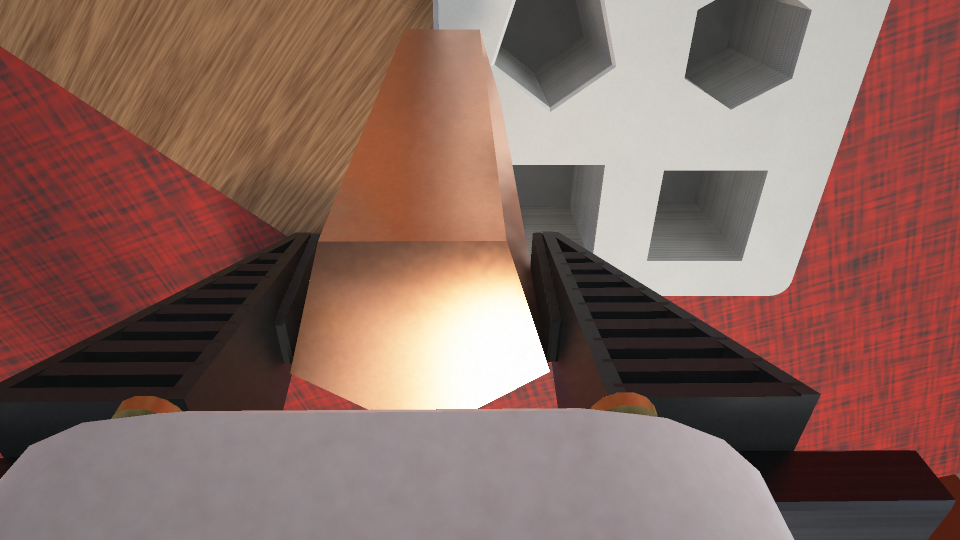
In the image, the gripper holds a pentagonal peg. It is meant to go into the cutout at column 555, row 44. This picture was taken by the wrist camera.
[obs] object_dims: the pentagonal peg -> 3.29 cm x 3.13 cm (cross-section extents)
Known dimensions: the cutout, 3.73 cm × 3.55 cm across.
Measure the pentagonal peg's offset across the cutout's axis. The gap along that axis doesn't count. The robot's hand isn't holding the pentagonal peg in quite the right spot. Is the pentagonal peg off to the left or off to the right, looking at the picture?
It's off to the left.

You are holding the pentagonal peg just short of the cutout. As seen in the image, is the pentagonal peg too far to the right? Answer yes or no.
No

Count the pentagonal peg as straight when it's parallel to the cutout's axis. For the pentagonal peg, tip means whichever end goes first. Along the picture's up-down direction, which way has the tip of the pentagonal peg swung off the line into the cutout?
Upward

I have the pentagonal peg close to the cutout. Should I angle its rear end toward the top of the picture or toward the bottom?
Top

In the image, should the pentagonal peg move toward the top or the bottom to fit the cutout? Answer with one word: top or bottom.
top

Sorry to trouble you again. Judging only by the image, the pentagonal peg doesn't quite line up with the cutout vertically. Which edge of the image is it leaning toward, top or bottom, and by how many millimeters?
Bottom, 6 mm

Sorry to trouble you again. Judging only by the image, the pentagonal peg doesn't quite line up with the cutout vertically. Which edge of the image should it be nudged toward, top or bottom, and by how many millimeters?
Top, 6 mm
